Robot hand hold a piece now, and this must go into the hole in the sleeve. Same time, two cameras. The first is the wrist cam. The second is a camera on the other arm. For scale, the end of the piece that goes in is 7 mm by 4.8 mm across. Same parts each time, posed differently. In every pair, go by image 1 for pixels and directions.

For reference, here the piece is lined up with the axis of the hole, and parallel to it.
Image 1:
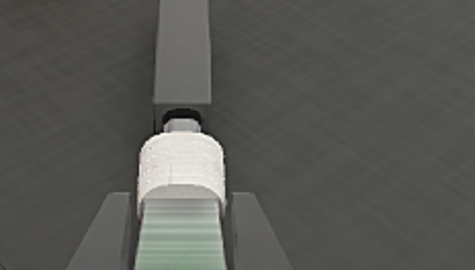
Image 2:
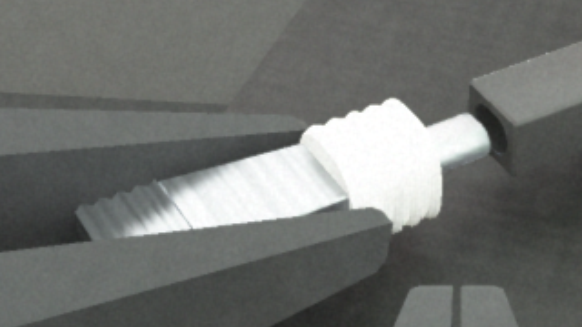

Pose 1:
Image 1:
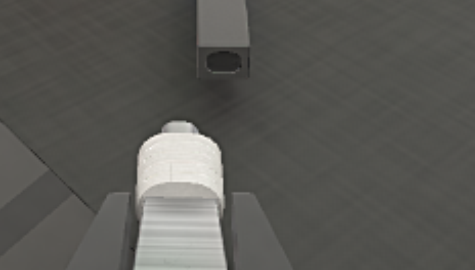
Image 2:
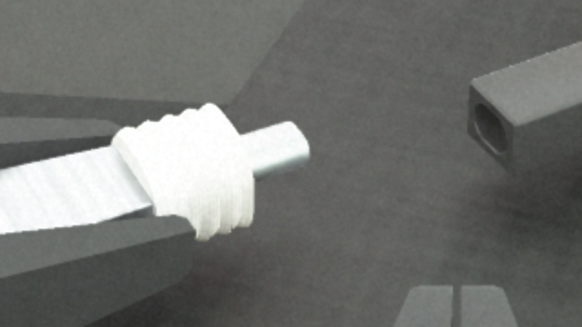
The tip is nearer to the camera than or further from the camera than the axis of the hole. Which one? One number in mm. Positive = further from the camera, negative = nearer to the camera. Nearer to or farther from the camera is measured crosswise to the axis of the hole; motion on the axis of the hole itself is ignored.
-1

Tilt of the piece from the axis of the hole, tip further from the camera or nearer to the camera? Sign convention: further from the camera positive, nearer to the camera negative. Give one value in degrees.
3

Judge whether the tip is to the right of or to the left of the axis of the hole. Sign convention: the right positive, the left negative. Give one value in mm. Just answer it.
-9

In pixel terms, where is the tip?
[179, 131]
